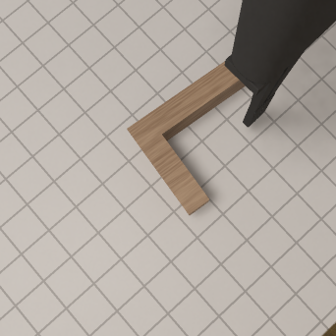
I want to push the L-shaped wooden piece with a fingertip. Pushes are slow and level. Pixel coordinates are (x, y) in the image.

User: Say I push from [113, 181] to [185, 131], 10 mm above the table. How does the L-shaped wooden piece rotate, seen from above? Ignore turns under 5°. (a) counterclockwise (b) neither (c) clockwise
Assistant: b
